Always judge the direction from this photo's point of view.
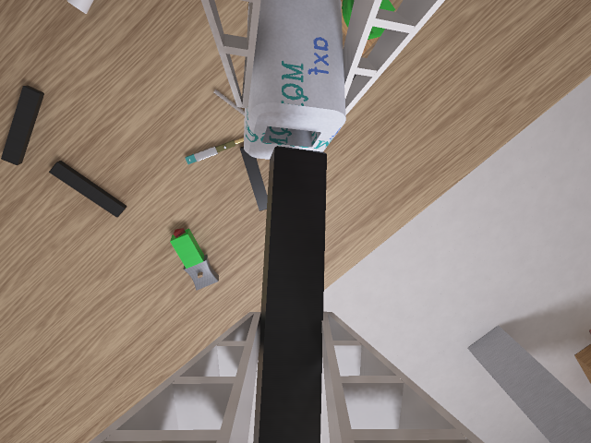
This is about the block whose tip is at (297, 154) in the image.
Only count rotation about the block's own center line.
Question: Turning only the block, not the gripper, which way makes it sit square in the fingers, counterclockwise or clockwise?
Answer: counterclockwise
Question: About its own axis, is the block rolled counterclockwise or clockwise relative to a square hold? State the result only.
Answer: clockwise
